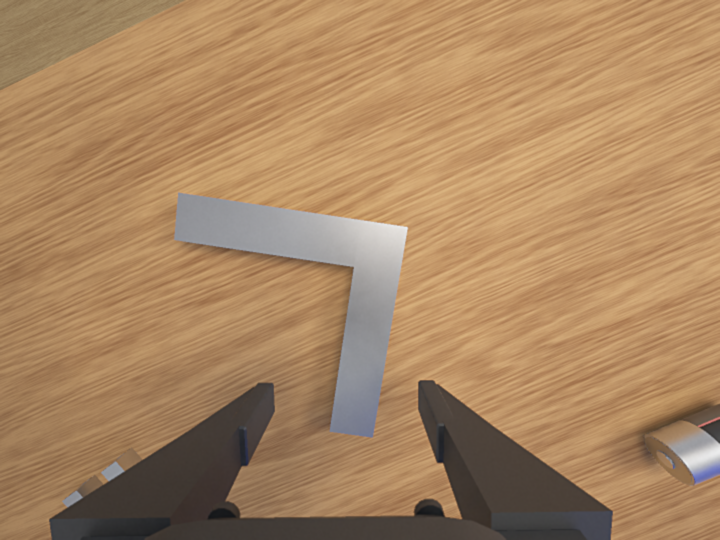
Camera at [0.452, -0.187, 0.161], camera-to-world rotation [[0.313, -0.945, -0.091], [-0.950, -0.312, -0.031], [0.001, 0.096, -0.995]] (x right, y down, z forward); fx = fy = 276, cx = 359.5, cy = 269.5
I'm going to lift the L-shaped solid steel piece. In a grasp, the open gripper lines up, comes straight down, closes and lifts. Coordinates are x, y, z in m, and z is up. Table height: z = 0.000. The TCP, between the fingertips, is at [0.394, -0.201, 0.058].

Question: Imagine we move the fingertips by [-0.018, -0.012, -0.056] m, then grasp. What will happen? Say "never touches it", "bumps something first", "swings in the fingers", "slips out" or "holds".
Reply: swings in the fingers
